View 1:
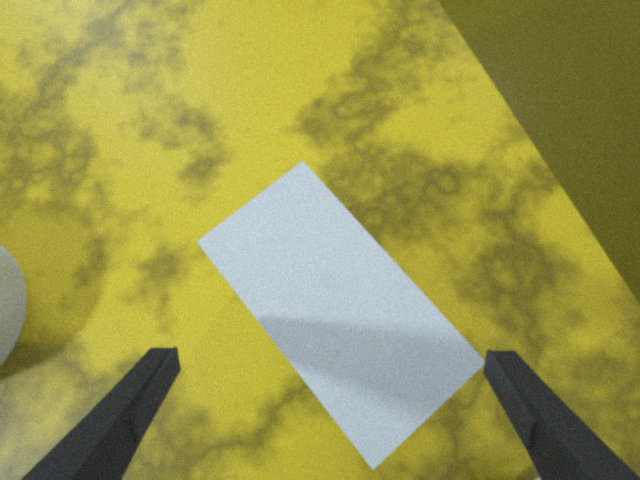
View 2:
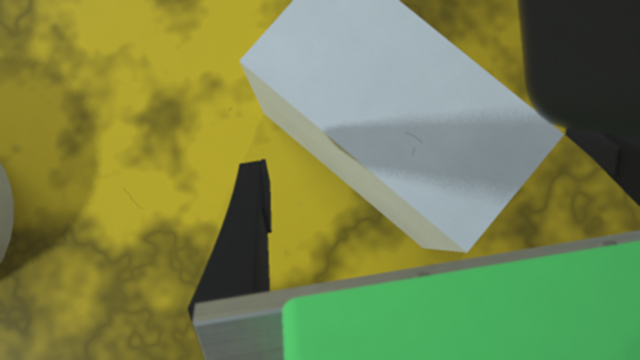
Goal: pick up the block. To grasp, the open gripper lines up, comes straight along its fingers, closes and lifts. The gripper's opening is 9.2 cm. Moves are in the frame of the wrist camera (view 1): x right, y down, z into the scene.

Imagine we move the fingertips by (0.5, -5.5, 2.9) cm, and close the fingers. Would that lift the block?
No.

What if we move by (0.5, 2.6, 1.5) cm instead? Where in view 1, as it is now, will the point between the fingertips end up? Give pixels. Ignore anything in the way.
(345, 424)

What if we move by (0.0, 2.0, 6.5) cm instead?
(326, 360)

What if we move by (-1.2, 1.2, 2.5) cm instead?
(296, 371)

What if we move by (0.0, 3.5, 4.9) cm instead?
(327, 405)

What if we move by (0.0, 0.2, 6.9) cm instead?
(326, 318)

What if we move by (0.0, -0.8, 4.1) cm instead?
(327, 308)

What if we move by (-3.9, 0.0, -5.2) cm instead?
(107, 455)

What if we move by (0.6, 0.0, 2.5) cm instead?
(346, 338)
